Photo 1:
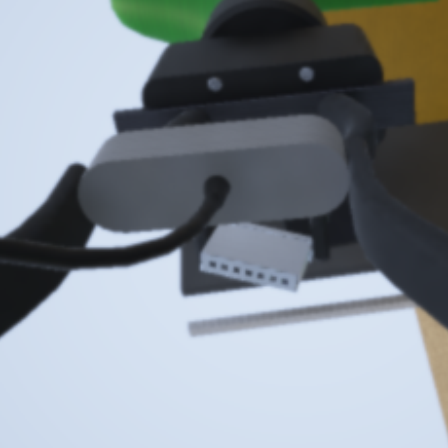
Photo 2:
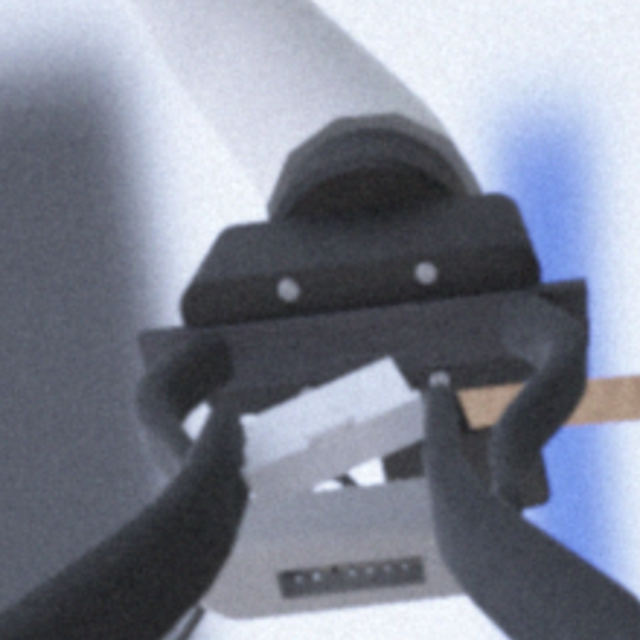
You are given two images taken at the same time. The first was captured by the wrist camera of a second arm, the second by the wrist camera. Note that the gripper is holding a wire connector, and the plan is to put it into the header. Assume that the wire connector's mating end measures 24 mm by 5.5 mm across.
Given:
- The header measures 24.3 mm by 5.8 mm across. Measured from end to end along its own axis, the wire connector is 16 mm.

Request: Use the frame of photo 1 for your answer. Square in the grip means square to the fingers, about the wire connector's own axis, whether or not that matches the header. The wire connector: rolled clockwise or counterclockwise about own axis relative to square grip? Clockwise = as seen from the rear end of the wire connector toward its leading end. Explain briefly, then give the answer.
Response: Across its leading end, its midline runs from (200, 261) to (297, 284)
Square in the fingers, that would run from (201, 270) to (297, 275)
So it's rolled about 13° counterclockwise
=> Counterclockwise
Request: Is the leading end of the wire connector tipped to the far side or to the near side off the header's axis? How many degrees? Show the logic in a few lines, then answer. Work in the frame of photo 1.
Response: Leading end at (248, 273)
10 mm back along its center line: (259, 250)
If it were straight, that would be at (250, 250)
The difference has a component of 2.2 px to the near side
At about 3.38 px/mm, that's 2.2 / 3.38 = 0.7 mm
Its rear end leans asin(0.7 / 10) = 4° that way, so its leading end points to the far side
=> 4° to the far side
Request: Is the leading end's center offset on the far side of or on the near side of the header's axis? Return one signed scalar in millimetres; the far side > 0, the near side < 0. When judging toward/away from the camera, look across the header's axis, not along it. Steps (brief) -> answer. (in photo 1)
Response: Leading end at (248, 273), header at (224, 153)
Gap along the axis ≈ 2.9 mm
Pushed straight in, it lands at (247, 280)
Its miss has a component of 122.6 px to the far side
Scale that way ≈ 3.89 px/mm
Offset = 122.6 / 3.89 = 31.5 mm
=> 31.5
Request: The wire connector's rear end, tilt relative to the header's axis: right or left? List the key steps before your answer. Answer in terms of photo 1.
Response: Leading end at (248, 273)
10 mm back along its center line: (259, 250)
If it were straight, that would be at (250, 250)
The difference has a component of 9.1 px right
At about 3.98 px/mm, that's 9.1 / 3.98 = 2.3 mm
Its rear end leans asin(2.3 / 10) = 13° that way, so its leading end points left
=> Right
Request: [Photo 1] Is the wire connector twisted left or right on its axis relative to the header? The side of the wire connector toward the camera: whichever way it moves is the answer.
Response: Right
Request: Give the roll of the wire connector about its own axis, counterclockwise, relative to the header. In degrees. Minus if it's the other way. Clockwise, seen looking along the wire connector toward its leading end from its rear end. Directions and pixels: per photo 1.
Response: 13
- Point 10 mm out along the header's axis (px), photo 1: (227, 134)
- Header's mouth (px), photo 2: (351, 577)
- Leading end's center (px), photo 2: (320, 405)
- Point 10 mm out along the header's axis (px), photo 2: (348, 614)
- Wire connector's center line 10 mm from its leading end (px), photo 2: (332, 433)
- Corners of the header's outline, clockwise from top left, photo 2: (275, 571), (422, 555), (426, 583), (282, 599)
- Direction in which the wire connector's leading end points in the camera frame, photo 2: [-0.27, -0.45, 0.85]
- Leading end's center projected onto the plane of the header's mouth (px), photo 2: (322, 397)
